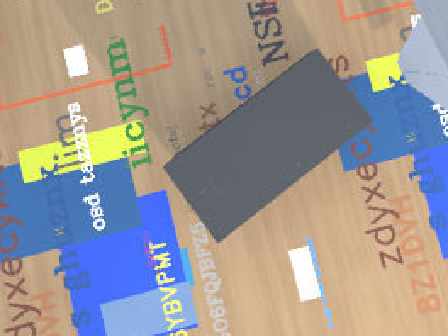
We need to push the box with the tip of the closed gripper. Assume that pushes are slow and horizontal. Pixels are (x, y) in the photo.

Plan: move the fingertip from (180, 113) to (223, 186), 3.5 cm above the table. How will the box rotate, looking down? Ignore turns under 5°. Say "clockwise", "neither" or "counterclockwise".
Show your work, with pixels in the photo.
In the photo, it goes mostly down.
The center of mass is at (267, 139).
The push's line passes left of the center of mass.
Pushing down, left of the center of mass, turns it counterclockwise.
Answer: counterclockwise
